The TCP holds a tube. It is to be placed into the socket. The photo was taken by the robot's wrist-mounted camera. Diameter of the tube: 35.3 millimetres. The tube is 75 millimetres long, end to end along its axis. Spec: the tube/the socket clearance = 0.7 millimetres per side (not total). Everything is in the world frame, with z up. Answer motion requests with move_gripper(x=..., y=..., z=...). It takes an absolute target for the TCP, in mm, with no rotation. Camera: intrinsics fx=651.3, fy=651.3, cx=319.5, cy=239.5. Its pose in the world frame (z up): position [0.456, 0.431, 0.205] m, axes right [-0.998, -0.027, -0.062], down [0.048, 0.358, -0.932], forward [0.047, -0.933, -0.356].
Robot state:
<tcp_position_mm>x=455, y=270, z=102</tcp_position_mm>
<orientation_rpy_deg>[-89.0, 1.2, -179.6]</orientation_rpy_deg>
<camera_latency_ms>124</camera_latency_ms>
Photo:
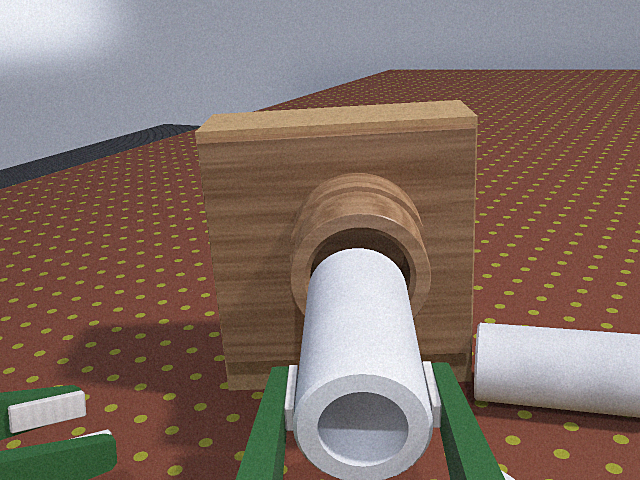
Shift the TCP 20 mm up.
move_gripper(x=455, y=270, z=122)

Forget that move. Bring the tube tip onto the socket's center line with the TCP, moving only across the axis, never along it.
move_gripper(x=454, y=270, z=105)
